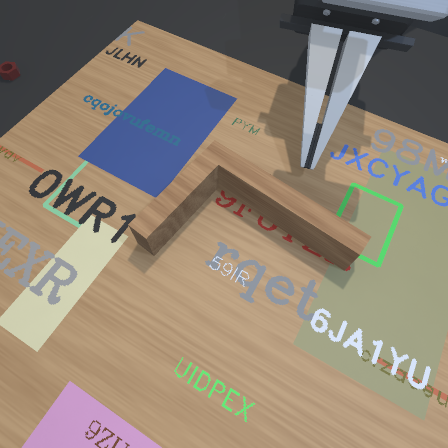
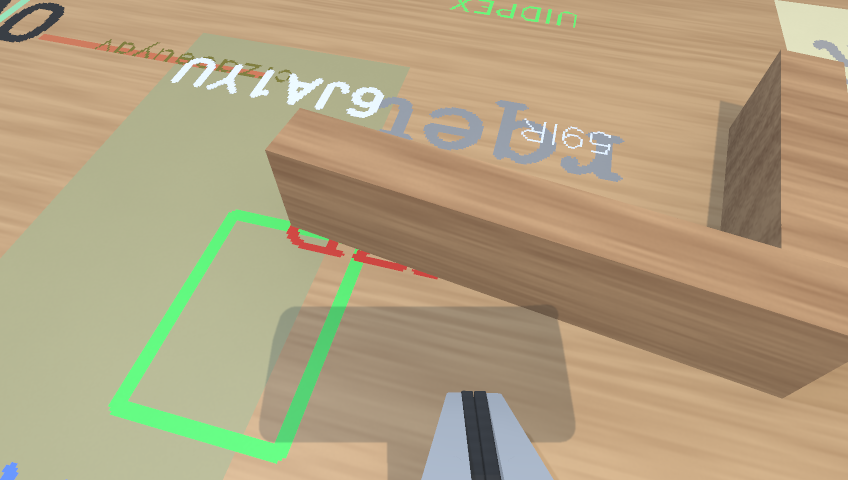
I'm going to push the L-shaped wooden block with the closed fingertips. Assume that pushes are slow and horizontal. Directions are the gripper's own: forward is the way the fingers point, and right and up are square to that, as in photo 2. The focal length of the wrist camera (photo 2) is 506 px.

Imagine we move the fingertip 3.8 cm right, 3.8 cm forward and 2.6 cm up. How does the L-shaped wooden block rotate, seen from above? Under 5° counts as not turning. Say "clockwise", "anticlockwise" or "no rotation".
no rotation

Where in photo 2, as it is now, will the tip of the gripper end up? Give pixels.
(614, 227)
